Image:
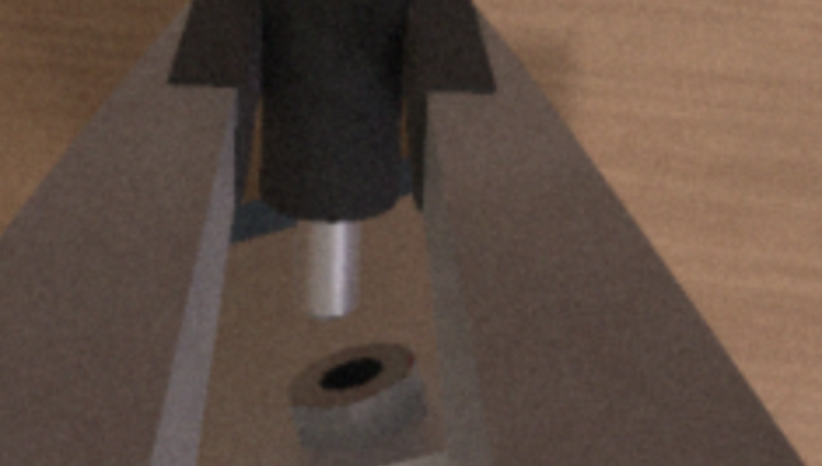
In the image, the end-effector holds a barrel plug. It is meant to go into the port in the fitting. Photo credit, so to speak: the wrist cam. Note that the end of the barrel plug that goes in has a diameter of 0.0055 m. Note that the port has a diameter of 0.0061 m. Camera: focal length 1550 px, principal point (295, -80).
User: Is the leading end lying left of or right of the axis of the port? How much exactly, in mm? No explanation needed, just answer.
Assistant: Left, 0.4 mm

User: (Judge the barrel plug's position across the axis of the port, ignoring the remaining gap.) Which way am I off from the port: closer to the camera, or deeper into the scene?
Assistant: Closer to the camera.

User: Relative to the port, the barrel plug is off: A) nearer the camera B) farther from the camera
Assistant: A

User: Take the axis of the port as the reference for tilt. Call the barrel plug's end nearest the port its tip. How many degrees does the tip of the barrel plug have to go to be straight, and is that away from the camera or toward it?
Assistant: 9°, toward the camera

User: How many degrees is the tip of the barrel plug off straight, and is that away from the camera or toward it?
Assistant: 9°, away from the camera

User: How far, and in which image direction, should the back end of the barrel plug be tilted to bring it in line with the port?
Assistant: 17° to the left

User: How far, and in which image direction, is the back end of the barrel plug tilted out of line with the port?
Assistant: 17° to the right
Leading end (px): (326, 309)
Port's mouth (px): (351, 374)
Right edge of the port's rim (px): (383, 364)
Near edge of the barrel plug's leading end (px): (328, 320)
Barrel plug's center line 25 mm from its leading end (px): (332, 39)
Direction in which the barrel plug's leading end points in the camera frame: [-0.02, 0.97, 0.24]
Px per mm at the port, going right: 11.1

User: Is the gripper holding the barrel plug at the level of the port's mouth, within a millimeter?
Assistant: No
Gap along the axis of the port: 7.5 mm
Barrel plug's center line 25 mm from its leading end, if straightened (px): (243, 42)
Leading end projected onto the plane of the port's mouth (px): (350, 387)
